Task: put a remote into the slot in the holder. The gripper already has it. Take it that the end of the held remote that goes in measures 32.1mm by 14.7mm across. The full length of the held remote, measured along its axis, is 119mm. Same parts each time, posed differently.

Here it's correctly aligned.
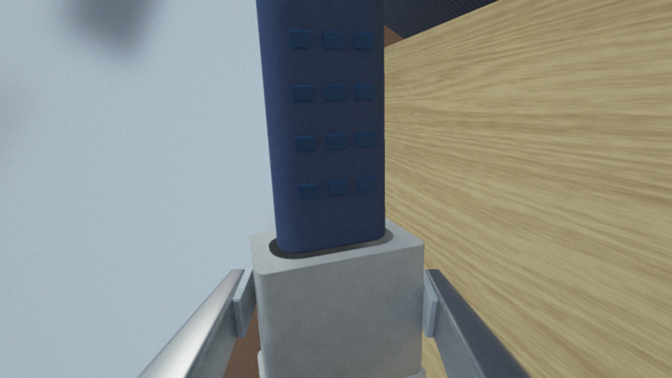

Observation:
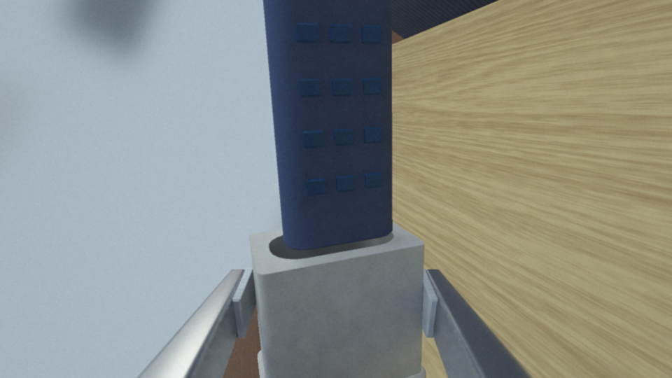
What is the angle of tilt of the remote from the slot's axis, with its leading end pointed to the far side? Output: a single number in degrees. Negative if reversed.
0
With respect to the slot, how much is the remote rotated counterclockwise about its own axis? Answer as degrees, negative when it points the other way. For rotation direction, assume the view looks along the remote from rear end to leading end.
0
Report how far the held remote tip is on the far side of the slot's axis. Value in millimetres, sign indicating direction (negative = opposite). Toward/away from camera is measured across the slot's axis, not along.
-0.8
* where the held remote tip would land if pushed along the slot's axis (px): (339, 239)
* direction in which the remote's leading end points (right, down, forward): [0.04, 0.97, 0.23]

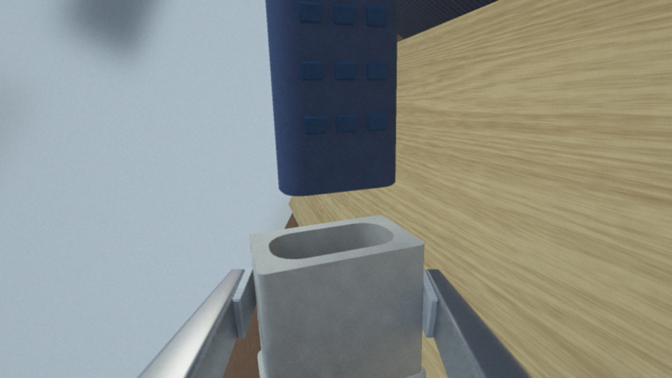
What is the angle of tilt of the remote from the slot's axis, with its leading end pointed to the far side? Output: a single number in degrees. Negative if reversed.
0
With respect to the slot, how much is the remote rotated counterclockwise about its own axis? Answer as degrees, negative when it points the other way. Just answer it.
+1
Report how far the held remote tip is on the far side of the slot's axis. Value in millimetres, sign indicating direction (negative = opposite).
-3.5
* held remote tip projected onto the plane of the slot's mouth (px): (340, 243)
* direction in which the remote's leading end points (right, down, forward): [0.03, 0.97, 0.23]

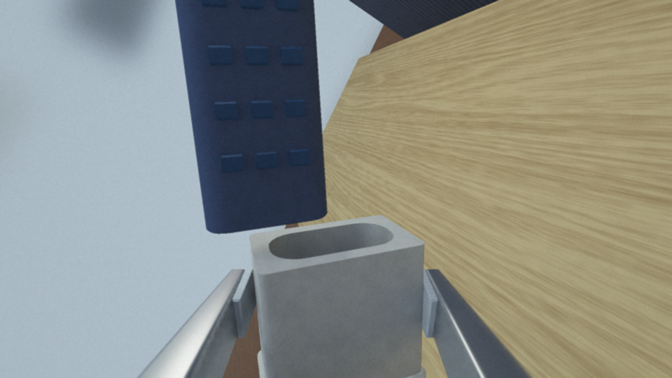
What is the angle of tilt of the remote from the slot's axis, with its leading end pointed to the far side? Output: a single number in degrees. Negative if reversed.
-3
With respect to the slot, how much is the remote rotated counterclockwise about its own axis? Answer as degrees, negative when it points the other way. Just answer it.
+1
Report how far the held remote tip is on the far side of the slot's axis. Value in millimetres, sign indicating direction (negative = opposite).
-3.8
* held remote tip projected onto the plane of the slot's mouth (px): (271, 249)
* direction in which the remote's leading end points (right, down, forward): [0.06, 0.98, 0.19]

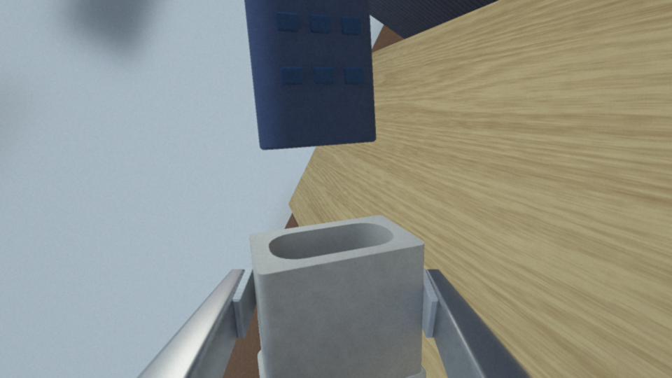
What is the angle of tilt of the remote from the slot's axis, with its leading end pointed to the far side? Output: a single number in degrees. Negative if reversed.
-5
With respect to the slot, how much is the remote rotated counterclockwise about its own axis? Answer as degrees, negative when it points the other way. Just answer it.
+3
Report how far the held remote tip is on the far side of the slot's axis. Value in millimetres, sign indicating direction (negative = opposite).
-0.6
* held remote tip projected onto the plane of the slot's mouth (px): (324, 240)
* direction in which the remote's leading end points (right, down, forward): [0.07, 0.99, 0.15]

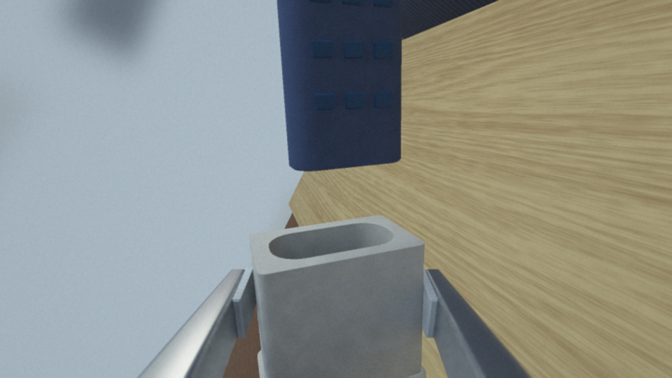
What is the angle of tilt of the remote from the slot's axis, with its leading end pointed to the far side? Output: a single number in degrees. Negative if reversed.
0
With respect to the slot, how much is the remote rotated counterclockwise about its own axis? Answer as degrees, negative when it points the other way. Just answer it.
+1
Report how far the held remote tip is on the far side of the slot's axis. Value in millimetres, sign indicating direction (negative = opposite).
+1.4
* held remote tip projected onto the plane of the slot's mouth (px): (348, 236)
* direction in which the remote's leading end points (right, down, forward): [0.04, 0.97, 0.23]

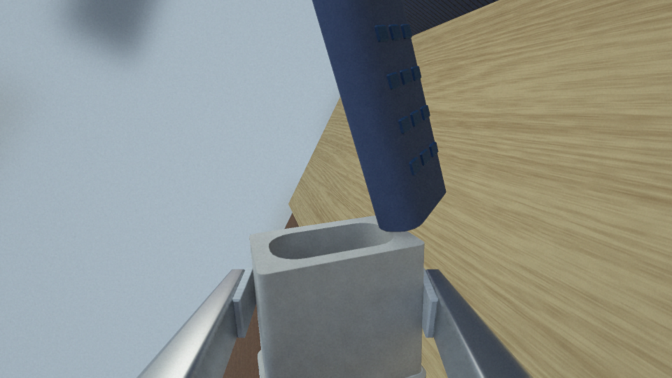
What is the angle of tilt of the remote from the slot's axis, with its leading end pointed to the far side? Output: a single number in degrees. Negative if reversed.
+4
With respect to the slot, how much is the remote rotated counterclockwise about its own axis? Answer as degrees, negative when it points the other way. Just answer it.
+36
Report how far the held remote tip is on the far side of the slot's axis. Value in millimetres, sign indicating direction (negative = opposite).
+15.0
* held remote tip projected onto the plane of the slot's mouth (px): (414, 221)
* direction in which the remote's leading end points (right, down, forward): [0.30, 0.92, 0.26]

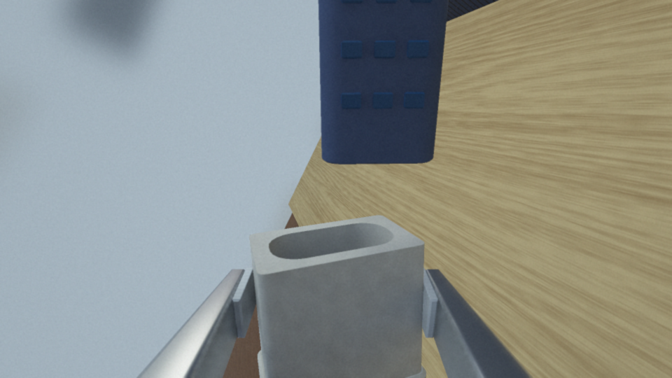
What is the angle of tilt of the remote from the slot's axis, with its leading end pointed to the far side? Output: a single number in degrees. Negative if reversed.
+6
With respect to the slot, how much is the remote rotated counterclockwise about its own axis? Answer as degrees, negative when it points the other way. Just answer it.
-18
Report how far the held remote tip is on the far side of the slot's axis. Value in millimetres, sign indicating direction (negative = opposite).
+5.5
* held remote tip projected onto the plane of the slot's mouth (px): (377, 231)
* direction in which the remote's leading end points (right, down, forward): [0.01, 0.94, 0.34]
